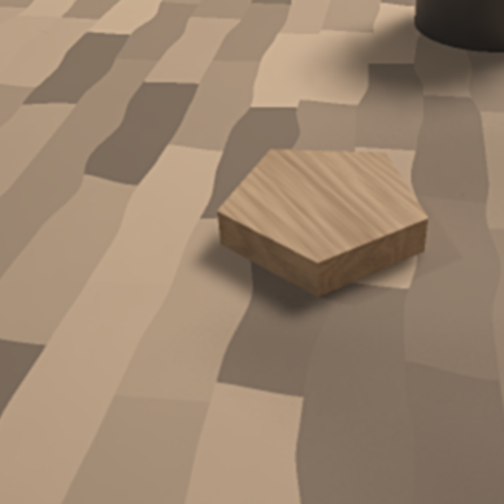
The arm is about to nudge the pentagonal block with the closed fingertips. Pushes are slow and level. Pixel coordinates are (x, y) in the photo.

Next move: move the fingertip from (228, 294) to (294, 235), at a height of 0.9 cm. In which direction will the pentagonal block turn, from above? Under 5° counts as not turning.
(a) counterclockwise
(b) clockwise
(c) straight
c
